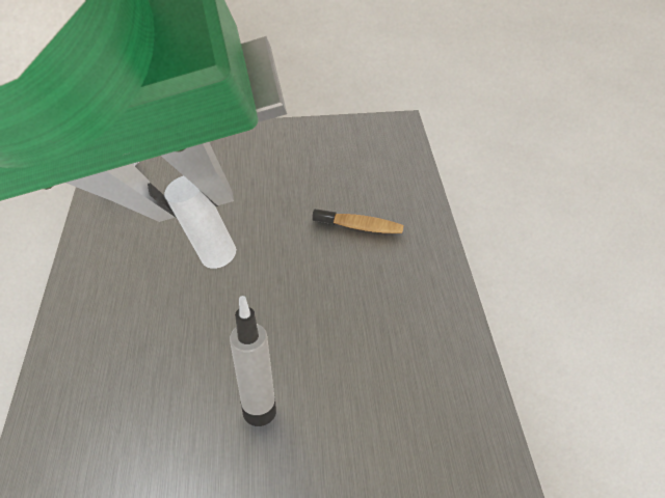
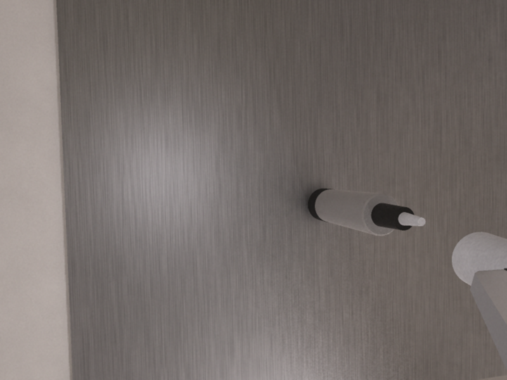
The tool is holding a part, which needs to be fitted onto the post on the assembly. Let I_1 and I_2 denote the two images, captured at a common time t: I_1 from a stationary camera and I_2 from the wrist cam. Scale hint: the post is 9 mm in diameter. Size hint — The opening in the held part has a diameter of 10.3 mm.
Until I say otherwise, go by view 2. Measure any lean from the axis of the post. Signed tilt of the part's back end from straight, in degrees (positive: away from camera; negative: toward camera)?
-12°
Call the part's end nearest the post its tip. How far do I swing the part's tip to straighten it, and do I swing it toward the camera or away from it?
12°, toward the camera
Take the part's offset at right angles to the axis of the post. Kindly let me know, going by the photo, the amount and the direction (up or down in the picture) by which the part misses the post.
Down, 6.6 mm
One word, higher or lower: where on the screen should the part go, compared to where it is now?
higher
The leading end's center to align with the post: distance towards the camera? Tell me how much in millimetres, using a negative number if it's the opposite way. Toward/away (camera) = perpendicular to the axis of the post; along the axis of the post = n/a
-3.9
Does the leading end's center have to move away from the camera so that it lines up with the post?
yes
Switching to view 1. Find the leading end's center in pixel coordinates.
(219, 254)
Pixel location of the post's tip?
(242, 298)
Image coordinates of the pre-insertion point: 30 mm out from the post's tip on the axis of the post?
(234, 244)
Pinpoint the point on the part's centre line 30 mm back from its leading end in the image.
(187, 196)
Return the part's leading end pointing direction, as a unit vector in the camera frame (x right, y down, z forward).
[0.23, 0.66, 0.71]
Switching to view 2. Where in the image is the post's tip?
(421, 221)
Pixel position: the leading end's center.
(478, 258)
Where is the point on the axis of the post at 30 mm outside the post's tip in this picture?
(496, 235)
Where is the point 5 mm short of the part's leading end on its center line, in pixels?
(490, 263)
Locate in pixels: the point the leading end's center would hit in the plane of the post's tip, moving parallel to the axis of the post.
(406, 239)
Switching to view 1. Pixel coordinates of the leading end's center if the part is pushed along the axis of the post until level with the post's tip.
(228, 309)
